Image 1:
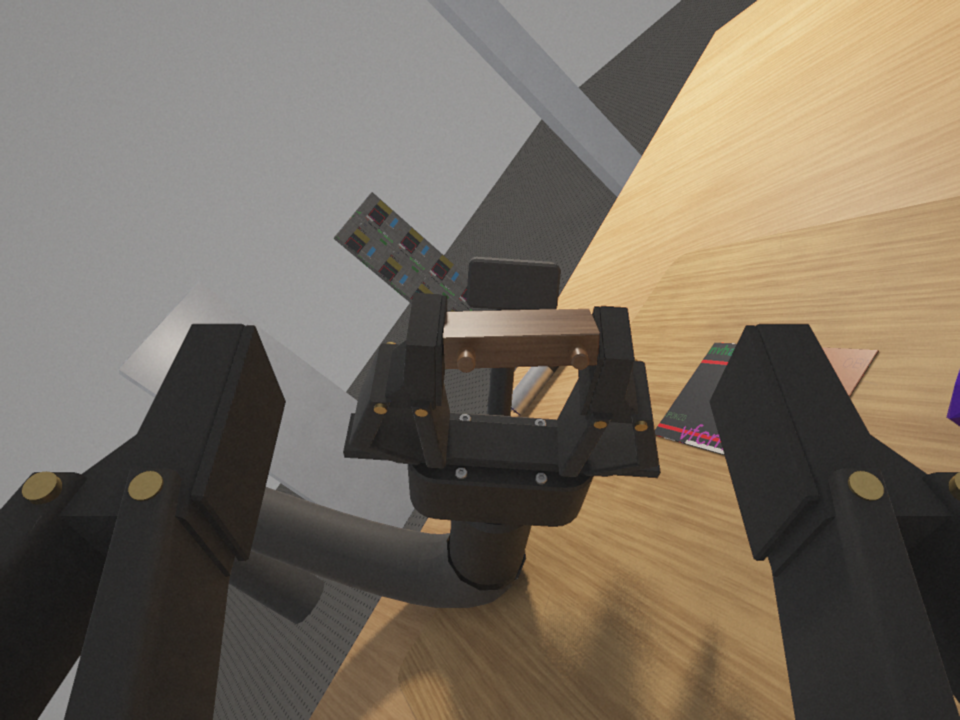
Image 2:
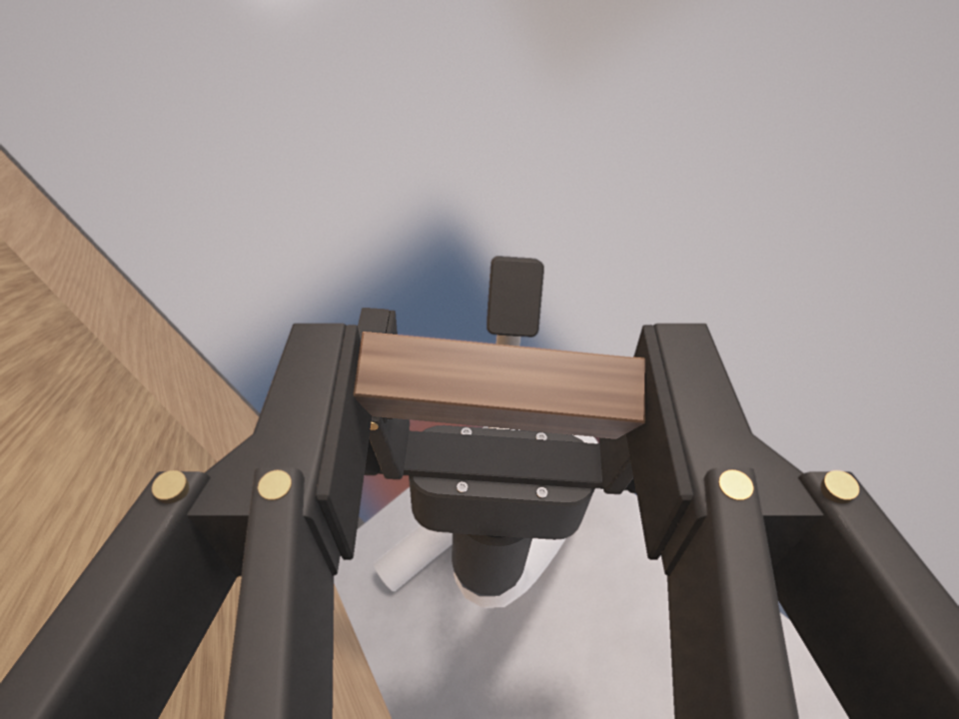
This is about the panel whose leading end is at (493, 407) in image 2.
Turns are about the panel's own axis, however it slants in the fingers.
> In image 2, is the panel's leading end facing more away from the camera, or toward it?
Away
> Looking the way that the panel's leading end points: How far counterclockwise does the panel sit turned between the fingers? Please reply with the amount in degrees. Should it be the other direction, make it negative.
-5.1
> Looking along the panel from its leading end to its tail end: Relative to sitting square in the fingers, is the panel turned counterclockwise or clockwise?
Counterclockwise
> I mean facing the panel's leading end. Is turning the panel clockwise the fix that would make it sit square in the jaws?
Yes
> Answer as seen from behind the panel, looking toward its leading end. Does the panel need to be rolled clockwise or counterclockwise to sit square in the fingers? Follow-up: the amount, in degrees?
Counterclockwise, 5.1 deg
